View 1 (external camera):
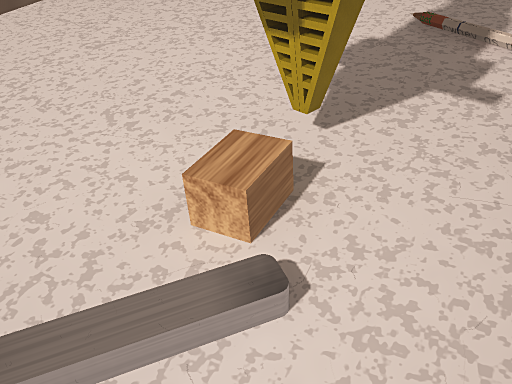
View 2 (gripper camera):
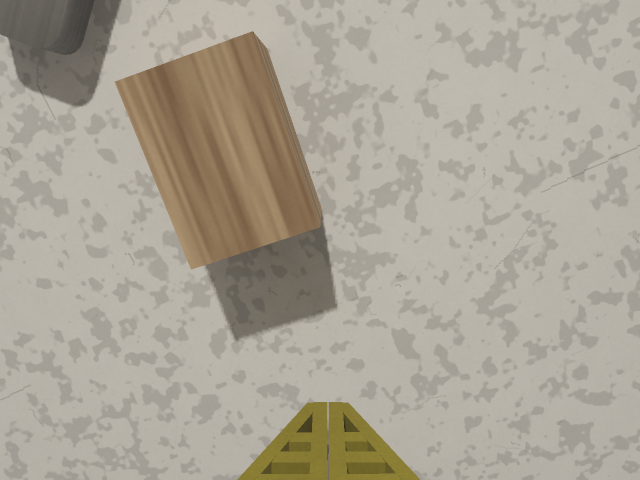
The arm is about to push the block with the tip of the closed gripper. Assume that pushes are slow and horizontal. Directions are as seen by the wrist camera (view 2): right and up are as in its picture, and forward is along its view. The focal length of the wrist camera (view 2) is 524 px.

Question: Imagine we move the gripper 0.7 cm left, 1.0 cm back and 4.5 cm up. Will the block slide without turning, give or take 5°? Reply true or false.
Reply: false
